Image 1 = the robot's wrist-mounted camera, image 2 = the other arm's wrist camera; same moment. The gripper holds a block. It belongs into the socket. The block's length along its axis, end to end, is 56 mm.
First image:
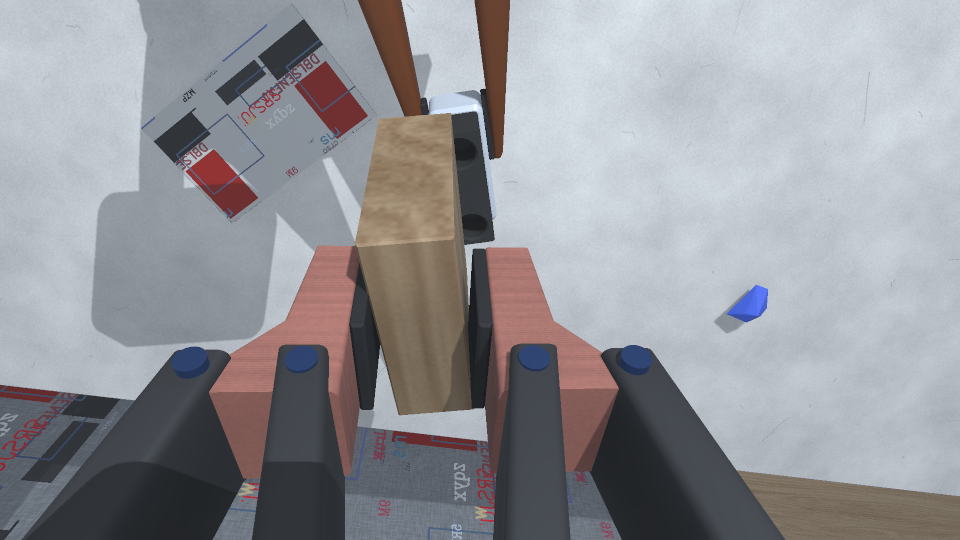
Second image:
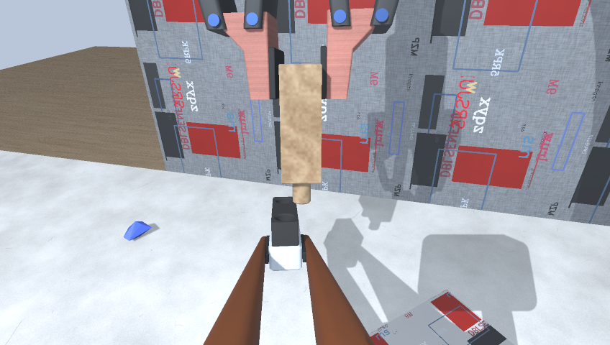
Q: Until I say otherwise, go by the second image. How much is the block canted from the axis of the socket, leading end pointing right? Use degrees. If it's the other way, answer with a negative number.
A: -0.1

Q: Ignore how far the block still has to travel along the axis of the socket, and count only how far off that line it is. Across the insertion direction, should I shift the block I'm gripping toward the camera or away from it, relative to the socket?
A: I should shift it away from the camera.

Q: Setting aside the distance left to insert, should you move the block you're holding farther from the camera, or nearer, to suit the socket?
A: Farther

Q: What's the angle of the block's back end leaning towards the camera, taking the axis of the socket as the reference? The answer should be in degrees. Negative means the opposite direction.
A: 0.5

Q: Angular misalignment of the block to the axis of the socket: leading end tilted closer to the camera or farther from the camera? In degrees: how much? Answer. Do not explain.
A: 0.5° farther

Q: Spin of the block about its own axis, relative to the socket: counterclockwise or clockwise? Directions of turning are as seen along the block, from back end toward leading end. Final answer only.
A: Clockwise

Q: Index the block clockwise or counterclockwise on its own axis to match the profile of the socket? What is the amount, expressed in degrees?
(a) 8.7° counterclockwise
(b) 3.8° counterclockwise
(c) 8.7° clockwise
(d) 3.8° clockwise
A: b

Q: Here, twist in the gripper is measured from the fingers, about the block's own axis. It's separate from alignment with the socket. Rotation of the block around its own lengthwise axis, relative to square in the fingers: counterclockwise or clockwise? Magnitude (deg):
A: 6.7° counterclockwise

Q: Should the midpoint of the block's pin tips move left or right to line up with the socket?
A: Left

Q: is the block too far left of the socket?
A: no

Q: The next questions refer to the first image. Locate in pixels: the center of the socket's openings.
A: (466, 192)

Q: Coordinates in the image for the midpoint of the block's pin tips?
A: (428, 177)

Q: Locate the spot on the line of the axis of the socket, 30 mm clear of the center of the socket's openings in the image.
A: (470, 259)

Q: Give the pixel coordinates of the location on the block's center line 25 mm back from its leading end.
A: (426, 236)

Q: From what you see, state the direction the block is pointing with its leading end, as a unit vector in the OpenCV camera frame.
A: [-0.05, -0.64, 0.77]

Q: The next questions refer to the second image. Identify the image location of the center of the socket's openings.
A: (284, 208)

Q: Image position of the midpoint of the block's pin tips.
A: (302, 192)

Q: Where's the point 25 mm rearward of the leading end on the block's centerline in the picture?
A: (301, 138)

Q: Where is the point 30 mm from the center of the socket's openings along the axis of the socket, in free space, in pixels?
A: (283, 149)

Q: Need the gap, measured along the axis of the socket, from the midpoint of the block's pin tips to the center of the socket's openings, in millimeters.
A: 12

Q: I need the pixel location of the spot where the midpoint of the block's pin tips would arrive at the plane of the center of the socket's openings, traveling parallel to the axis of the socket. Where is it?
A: (302, 217)

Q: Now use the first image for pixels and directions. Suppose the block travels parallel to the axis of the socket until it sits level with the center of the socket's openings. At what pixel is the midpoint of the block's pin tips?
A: (429, 154)
